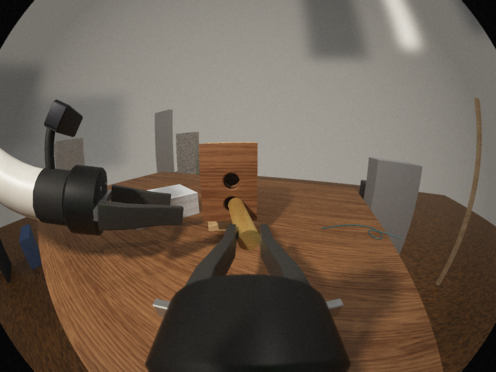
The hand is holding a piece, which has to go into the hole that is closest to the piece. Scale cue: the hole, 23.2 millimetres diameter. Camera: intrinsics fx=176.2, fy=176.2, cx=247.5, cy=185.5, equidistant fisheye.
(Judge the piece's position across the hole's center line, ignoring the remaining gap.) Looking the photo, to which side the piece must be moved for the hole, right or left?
Left
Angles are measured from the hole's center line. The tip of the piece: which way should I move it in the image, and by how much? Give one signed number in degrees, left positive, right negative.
-7°
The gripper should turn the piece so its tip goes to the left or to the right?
So the tip goes to the right.
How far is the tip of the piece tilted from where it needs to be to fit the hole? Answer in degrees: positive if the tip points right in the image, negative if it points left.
-7°
